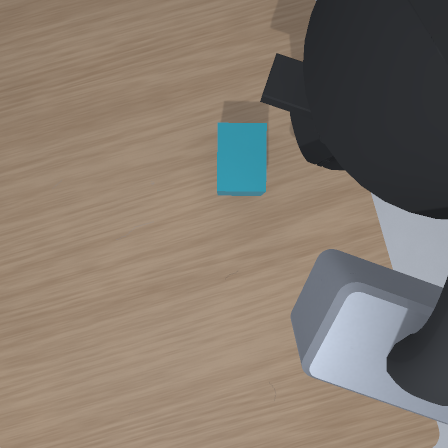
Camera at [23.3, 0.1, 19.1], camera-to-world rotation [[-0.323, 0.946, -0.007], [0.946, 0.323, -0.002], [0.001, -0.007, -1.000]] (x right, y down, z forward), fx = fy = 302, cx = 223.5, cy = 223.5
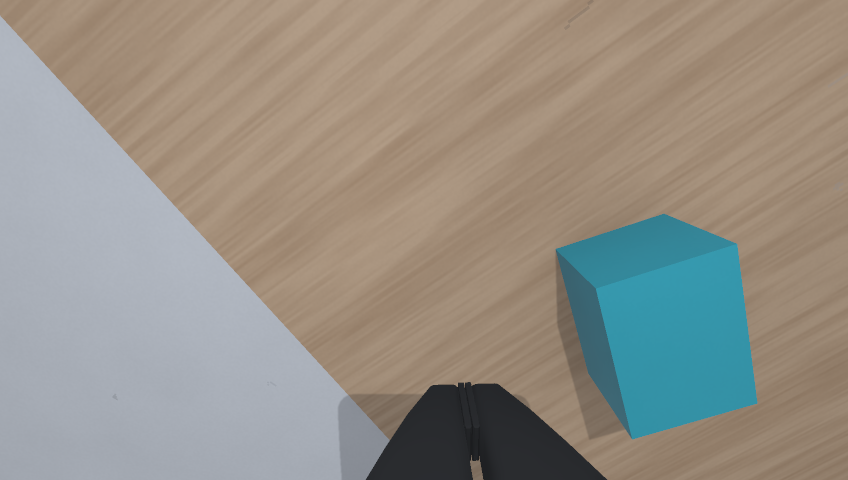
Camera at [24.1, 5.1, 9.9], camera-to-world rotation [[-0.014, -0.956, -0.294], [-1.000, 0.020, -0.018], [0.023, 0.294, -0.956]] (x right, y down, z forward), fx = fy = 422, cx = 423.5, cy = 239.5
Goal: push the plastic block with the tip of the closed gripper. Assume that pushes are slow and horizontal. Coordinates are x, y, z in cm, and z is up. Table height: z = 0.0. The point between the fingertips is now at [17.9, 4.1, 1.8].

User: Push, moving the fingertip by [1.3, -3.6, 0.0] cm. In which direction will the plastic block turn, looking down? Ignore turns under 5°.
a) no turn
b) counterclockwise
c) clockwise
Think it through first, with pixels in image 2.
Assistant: The push goes from [464, 397] to [630, 342].
In image 2, it goes mostly right.
The center of mass is at [648, 320]. Projected to the push's height, it's at [664, 334].
The push's line passes through the center of mass.
Pushing right, through the center of mass, slides it with almost no turn.
Answer: a
